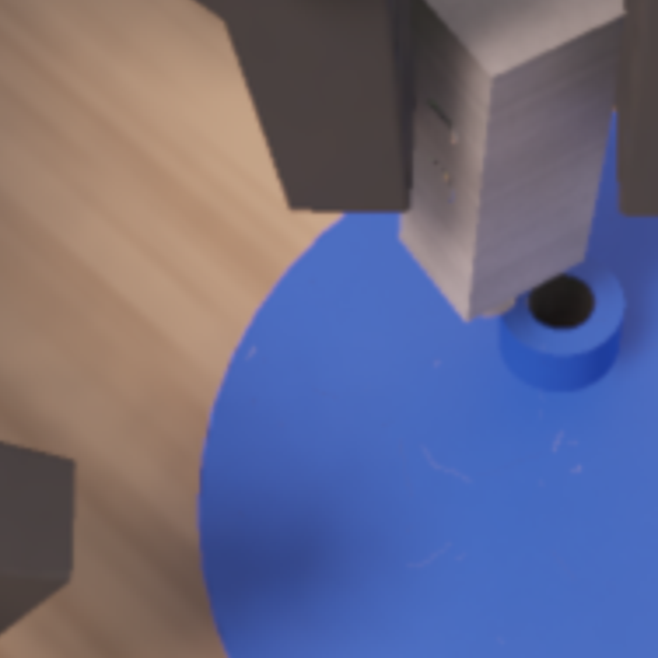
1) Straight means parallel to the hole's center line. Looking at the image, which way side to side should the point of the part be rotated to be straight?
Right

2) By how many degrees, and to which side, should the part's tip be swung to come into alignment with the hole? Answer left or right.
4 degrees, right

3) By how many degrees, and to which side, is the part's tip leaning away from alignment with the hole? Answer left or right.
4 degrees, left

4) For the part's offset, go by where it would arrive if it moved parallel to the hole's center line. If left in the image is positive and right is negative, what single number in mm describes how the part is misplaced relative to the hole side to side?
+6.9 mm
